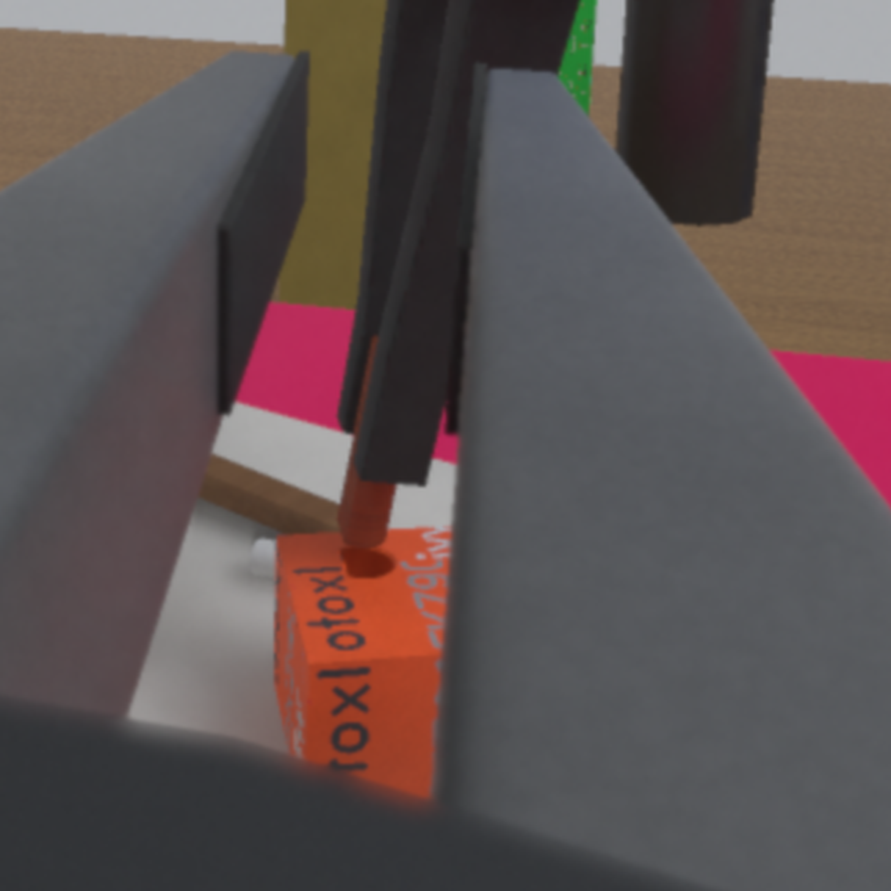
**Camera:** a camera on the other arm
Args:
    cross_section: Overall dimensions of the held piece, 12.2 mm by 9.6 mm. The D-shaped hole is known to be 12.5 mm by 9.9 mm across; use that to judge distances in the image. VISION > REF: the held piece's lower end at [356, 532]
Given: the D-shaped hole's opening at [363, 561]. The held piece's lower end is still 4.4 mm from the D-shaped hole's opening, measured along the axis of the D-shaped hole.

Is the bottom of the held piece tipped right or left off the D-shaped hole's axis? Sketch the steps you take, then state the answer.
Bottom at [356, 532]
10 mm back along its center line: [365, 488]
If it were straight, that would be at [358, 487]
The difference has a component of 7.4 px right
At about 4.93 px/mm, that's 7.4 / 4.93 = 1.5 mm
Its top leans asin(1.5 / 10) = 9° that way, so its bottom points left
Answer: Left

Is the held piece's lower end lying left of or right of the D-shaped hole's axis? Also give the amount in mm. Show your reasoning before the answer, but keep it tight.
Bottom at [356, 532], D-shaped hole at [363, 561]
Gap along the axis ≈ 4.4 mm
Pushed straight in, it lands at [356, 552]
Its miss has a component of 7.4 px left
Scale that way ≈ 4.9 px/mm
Offset = 7.4 / 4.9 = 1.5 mm
Answer: 1.5 mm left

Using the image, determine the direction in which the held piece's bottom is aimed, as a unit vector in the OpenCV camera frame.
[-0.18, 0.96, 0.23]

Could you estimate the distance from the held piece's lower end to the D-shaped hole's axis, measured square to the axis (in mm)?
4.0
